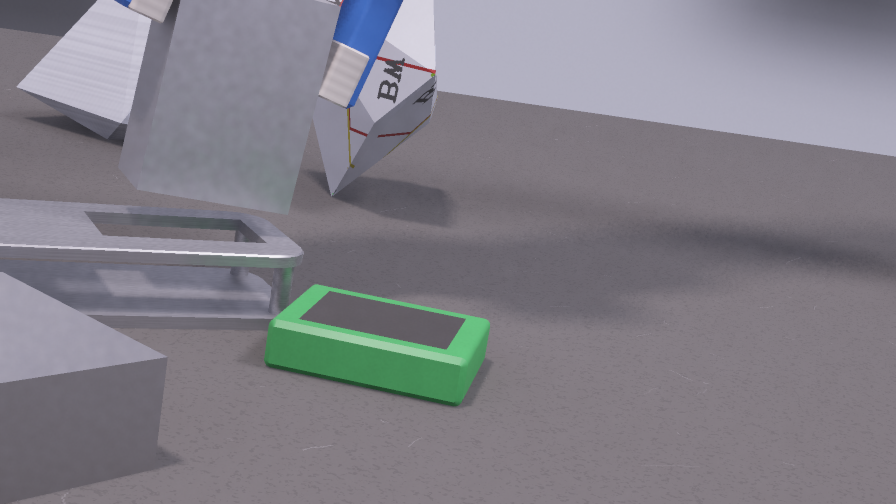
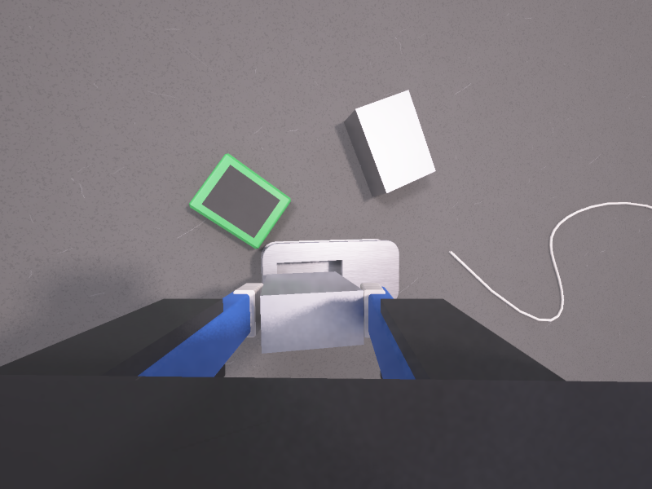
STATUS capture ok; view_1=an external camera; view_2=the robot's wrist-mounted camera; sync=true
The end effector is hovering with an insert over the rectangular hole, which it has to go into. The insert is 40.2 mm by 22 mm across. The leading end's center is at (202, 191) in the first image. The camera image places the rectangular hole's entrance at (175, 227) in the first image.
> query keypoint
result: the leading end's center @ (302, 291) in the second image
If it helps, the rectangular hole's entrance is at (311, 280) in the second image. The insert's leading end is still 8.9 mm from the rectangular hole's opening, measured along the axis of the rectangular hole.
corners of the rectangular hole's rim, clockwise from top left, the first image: (83, 211), (240, 219), (267, 243), (102, 235)
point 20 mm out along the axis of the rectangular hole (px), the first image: (184, 150)
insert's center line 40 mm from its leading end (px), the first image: (239, 41)
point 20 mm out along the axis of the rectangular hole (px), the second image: (319, 287)
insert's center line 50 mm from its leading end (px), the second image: (312, 317)
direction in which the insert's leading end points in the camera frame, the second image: [-0.17, -0.04, 0.98]
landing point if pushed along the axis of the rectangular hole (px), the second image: (299, 288)
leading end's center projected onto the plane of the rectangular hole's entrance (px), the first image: (198, 224)
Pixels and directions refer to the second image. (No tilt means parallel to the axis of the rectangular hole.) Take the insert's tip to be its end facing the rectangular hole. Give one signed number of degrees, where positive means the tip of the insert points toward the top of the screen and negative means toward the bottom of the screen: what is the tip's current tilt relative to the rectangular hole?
-2
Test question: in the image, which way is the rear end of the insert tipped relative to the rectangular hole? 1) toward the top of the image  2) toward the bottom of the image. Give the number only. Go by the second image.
1
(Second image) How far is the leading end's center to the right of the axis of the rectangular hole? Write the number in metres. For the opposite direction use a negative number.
-0.0074
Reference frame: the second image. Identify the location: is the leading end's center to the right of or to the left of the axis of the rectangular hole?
left
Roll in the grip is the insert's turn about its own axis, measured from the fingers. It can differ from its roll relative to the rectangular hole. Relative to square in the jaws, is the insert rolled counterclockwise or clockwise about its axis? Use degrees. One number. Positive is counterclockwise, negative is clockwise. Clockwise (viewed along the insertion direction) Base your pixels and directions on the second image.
0
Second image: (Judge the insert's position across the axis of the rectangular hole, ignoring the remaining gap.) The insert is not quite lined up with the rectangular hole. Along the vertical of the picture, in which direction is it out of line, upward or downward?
Downward
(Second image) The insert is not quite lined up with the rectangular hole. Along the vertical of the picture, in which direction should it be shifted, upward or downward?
Upward
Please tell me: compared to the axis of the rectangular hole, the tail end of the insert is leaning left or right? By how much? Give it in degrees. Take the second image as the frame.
left, 6°
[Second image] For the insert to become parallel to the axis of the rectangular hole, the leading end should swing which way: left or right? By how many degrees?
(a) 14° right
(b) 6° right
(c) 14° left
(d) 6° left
d
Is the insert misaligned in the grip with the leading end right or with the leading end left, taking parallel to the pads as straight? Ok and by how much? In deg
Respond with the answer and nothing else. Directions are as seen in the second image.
left, 12°
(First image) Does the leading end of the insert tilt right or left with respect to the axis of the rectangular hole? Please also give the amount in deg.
left, 6°
